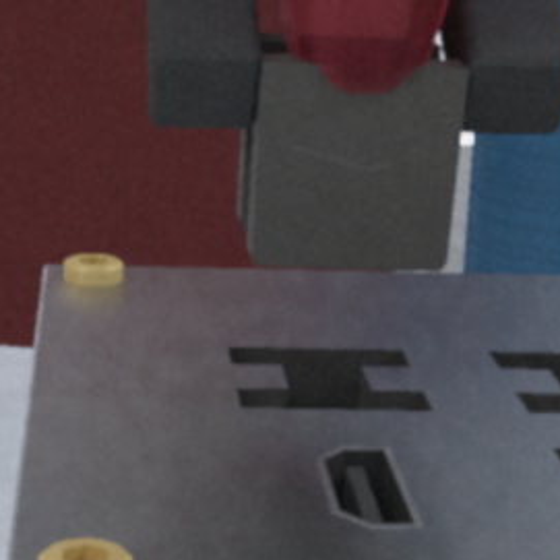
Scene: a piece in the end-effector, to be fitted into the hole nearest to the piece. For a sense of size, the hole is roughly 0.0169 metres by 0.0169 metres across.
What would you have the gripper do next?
It's lined up and straight, so slide it straight in.

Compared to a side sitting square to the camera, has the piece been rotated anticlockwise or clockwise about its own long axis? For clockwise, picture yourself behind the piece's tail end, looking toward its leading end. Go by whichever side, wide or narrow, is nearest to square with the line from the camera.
anticlockwise

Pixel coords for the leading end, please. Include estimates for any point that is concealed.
(336, 245)

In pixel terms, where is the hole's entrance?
(325, 377)

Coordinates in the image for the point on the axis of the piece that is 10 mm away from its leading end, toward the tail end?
(345, 129)

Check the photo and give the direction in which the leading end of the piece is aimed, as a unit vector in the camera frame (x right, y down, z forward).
[-0.04, 0.89, 0.45]

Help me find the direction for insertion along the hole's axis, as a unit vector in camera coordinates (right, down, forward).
[-0.03, 0.89, 0.45]

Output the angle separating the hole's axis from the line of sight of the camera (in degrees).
71 deg

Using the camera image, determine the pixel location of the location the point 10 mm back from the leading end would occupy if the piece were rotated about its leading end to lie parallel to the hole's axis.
(344, 129)

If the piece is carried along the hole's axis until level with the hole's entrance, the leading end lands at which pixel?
(326, 377)
